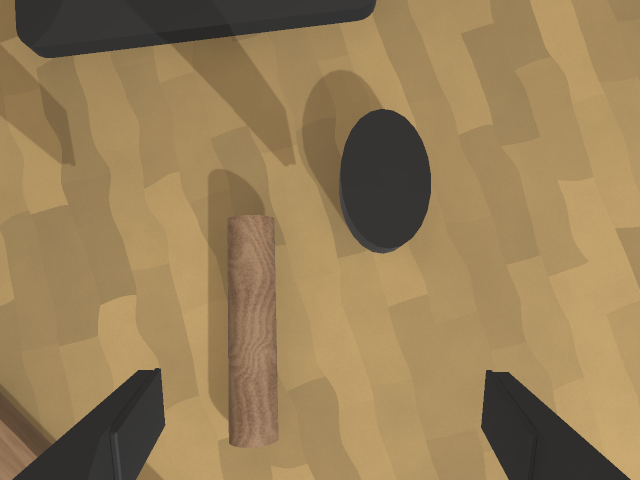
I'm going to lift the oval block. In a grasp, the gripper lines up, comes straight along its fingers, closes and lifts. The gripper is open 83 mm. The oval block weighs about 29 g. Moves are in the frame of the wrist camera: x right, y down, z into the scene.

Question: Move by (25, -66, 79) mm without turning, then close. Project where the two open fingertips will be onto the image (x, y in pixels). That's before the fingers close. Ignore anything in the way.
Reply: (283, 180) and (478, 180)

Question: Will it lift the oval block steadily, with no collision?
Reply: Yes.

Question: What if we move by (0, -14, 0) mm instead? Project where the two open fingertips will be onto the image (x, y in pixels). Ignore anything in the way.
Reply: (163, 341) and (482, 343)

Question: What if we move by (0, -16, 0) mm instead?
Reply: (162, 333) and (481, 335)
